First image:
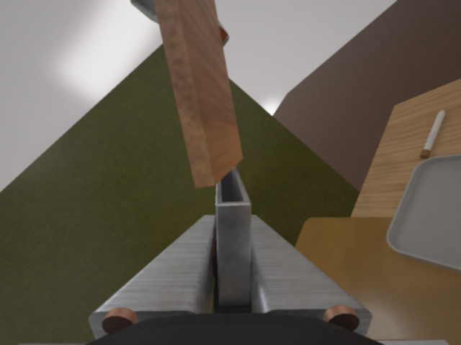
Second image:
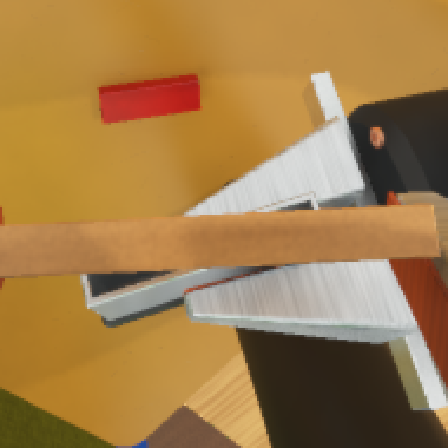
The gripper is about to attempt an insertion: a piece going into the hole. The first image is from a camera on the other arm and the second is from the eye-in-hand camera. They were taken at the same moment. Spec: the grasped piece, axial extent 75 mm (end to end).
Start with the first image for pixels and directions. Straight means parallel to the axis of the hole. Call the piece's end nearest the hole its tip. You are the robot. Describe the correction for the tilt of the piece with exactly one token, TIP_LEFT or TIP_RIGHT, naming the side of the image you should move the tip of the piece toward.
TIP_LEFT
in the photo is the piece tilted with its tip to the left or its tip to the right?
right
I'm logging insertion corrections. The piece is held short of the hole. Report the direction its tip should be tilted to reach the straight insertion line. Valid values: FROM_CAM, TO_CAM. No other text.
FROM_CAM
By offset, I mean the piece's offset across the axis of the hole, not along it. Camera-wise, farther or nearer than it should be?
Nearer
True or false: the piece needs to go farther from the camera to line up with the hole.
True
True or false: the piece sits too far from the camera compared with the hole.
False
